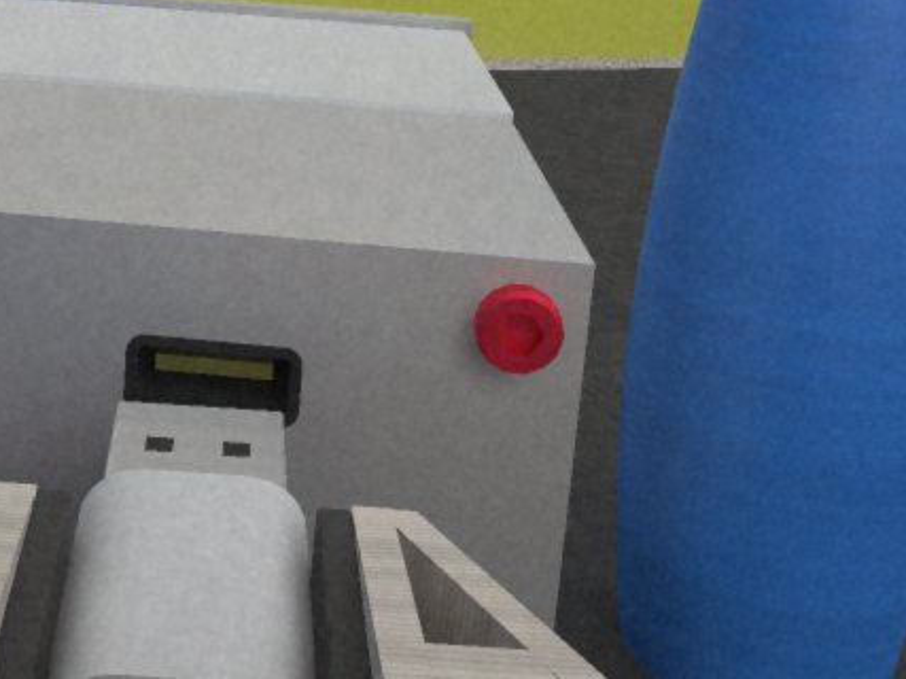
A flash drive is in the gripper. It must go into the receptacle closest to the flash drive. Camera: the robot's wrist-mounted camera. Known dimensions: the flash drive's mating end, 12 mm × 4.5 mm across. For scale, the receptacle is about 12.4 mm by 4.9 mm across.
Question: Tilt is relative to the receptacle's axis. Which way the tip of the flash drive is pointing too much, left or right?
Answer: It points too much to the left.
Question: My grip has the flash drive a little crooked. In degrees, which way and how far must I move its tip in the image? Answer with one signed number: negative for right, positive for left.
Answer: -5.0°
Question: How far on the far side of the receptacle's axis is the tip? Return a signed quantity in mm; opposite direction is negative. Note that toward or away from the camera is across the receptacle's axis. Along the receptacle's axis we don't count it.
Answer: -1
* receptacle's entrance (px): (212, 381)
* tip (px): (198, 432)
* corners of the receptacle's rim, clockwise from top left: (138, 345), (290, 359), (286, 417), (134, 402)
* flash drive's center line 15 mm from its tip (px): (190, 559)
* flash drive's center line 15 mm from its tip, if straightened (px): (173, 539)
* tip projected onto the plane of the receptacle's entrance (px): (213, 372)
